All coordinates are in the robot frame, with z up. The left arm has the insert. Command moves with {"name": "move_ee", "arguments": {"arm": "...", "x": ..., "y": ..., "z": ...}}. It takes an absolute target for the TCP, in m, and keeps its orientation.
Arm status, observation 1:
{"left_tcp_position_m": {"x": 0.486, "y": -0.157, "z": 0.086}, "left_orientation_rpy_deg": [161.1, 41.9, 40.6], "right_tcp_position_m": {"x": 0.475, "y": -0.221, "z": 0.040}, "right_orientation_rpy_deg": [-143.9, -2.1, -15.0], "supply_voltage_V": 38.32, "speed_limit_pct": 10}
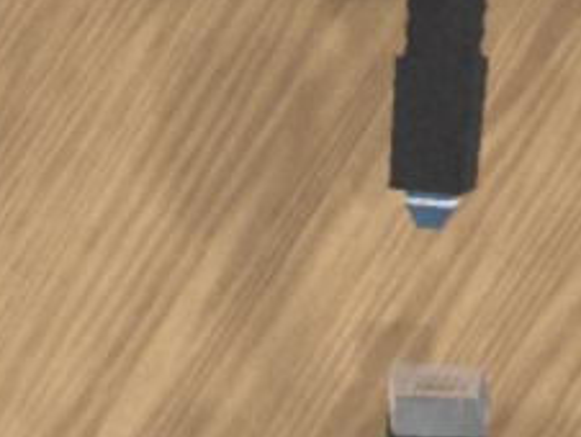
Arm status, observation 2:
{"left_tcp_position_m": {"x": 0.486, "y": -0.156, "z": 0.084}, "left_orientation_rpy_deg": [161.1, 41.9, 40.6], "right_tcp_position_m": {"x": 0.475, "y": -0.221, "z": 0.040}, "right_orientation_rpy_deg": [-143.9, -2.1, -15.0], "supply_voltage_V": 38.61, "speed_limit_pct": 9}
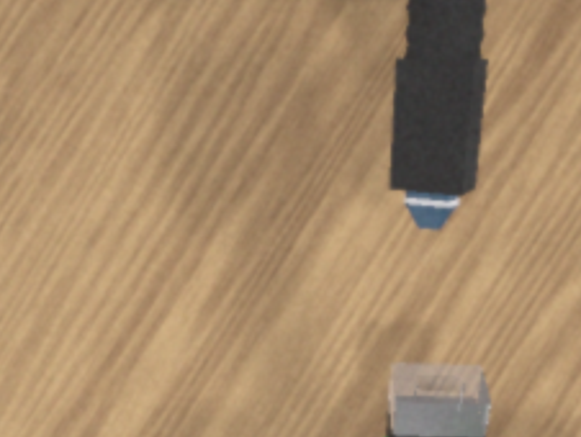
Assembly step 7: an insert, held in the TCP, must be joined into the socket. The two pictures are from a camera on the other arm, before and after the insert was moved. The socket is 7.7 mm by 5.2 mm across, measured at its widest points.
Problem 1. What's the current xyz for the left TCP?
{"x": 0.486, "y": -0.156, "z": 0.084}
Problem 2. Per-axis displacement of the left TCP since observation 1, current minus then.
{"x": 0.000, "y": 0.001, "z": -0.002}
